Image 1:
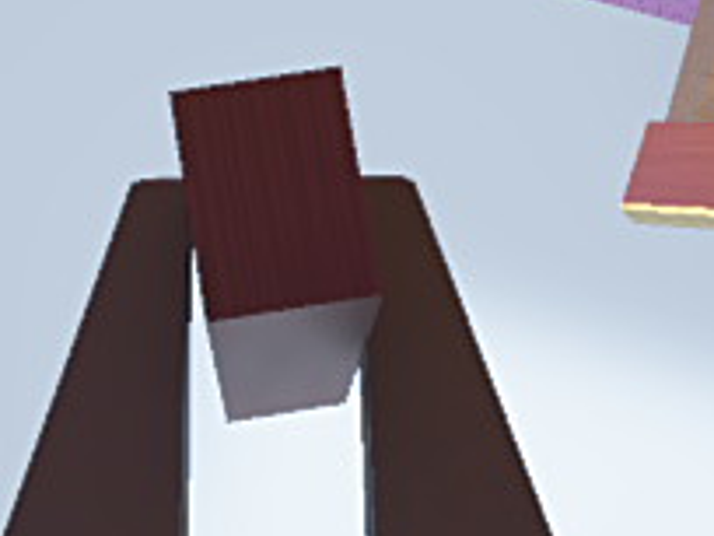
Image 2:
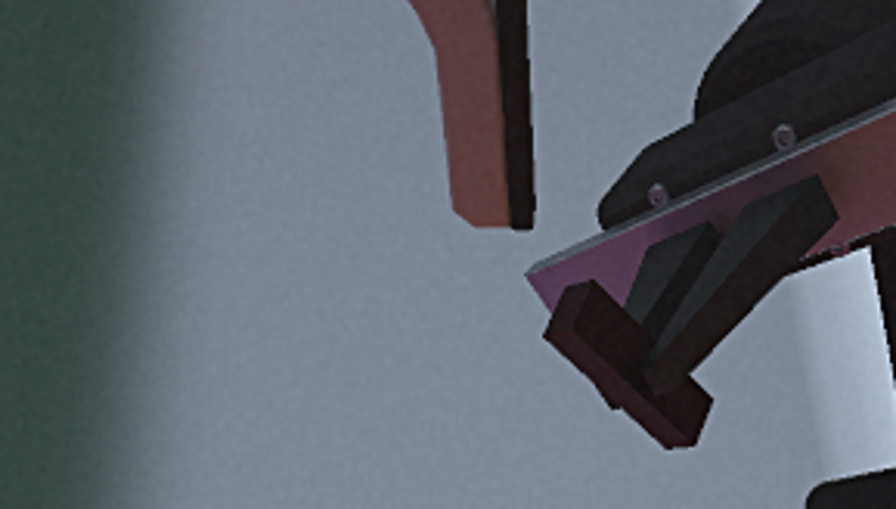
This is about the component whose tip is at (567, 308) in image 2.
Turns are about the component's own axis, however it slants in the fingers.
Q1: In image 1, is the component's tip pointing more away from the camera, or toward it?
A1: Away
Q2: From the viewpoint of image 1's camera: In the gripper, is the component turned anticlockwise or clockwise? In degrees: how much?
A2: Anticlockwise, 9 deg
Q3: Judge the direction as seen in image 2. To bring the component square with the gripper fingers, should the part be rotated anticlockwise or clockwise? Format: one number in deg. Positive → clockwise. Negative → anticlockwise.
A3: -9
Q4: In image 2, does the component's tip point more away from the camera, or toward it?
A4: Toward
